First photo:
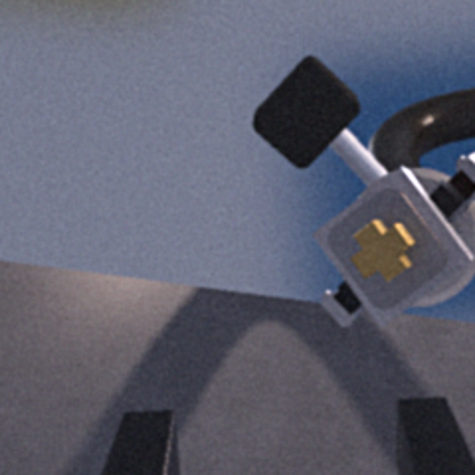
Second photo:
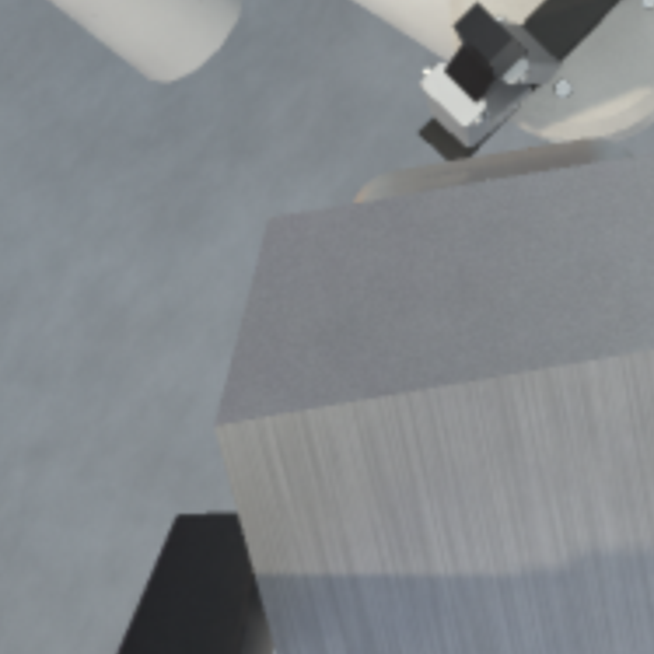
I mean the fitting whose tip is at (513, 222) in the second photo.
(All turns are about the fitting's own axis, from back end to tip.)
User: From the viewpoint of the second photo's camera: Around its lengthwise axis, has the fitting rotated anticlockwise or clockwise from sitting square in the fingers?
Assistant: anticlockwise
